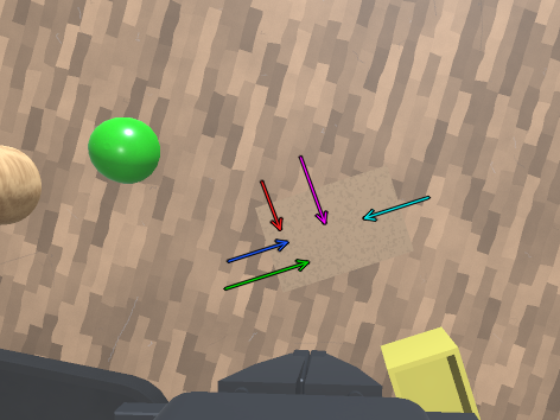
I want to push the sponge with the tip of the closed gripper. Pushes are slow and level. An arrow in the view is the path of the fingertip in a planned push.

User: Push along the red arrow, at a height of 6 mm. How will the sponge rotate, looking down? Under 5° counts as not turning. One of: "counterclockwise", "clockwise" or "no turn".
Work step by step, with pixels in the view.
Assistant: The push goes from (261, 181) to (279, 229).
In the view, it goes mostly down.
The center of mass is at (334, 227).
The push's line passes left of the center of mass.
Pushing down, left of the center of mass, turns it counterclockwise.
Answer: counterclockwise
